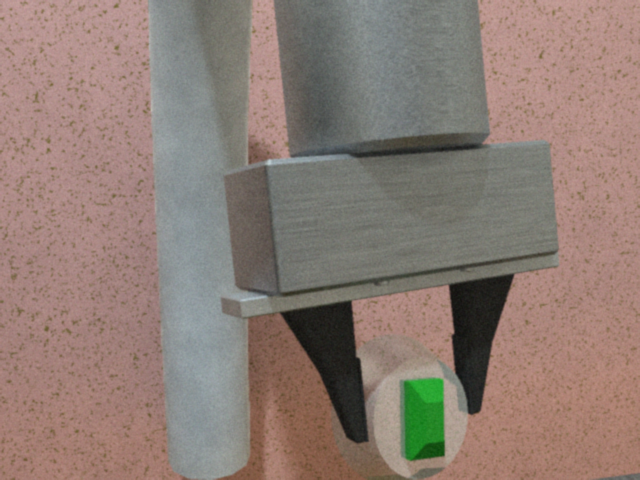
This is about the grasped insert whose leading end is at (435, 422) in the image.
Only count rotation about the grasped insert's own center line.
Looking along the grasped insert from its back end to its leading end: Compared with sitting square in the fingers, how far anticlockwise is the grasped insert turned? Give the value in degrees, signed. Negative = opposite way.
7

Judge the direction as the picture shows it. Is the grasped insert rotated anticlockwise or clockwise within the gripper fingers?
Clockwise

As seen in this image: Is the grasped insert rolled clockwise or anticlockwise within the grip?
Clockwise
